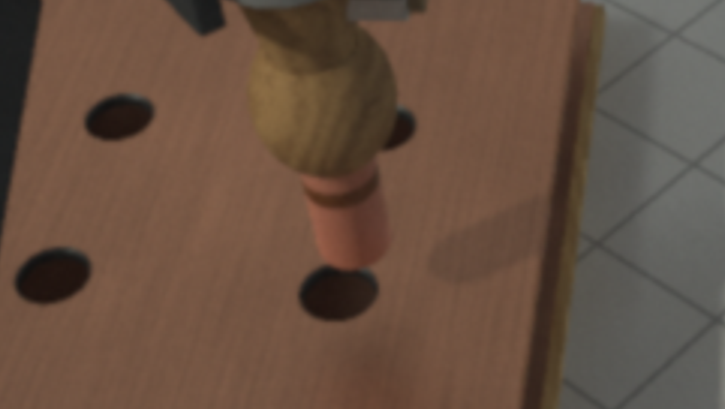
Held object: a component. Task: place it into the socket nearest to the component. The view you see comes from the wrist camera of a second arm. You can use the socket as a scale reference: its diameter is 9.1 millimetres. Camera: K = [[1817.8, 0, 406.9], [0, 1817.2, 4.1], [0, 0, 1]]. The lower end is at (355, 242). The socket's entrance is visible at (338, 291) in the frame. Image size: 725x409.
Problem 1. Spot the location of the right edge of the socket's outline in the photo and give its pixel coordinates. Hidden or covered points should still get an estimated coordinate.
(375, 284)
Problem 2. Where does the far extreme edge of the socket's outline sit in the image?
(334, 264)
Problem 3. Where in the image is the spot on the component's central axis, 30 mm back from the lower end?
(314, 57)
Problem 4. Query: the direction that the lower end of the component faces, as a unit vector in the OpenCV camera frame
[0.13, 0.75, 0.65]
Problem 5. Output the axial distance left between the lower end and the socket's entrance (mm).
10.5 mm
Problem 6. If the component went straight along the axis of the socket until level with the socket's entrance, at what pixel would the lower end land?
(365, 302)
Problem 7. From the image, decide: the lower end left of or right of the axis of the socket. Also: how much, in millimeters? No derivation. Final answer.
right, 3.0 mm
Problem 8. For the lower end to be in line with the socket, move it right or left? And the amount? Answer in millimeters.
left, 3.0 mm
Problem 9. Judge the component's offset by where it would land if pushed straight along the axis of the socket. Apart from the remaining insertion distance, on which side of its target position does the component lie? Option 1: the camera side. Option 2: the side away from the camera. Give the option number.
1
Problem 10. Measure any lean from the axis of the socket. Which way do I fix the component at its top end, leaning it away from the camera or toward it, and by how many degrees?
Away from the camera, 3°
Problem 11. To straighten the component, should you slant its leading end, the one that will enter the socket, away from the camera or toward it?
toward
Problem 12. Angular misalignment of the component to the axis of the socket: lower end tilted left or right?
right
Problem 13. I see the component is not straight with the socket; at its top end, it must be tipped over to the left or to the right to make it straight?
It must be tipped to the right.
